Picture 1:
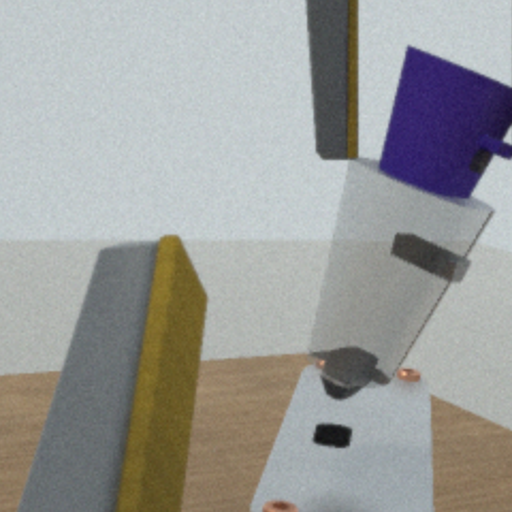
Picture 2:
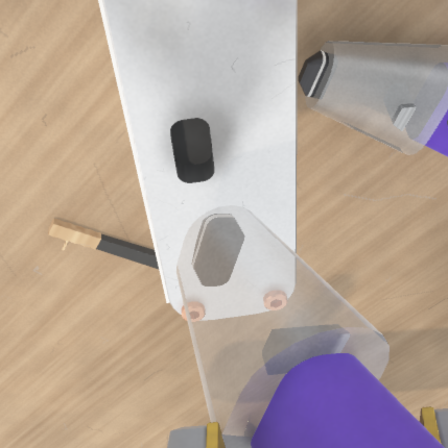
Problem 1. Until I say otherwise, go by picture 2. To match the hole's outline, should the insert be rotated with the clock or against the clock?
against
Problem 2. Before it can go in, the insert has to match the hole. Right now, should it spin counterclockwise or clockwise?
counterclockwise
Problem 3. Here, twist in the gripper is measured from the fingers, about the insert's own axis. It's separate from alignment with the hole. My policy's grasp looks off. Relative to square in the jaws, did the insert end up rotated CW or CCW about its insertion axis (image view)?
CW
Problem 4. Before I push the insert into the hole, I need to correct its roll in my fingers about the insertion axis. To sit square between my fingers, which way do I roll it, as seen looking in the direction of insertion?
Counterclockwise
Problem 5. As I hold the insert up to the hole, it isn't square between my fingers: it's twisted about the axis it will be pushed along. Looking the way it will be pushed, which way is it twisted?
Clockwise
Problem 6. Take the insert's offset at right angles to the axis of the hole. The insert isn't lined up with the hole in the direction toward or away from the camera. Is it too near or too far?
Too far
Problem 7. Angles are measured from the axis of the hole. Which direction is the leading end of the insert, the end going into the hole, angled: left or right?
left
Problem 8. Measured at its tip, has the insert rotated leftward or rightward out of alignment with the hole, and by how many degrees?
Leftward, 14.6°
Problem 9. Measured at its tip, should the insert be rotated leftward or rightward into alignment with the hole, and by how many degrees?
Rightward, 14.6°
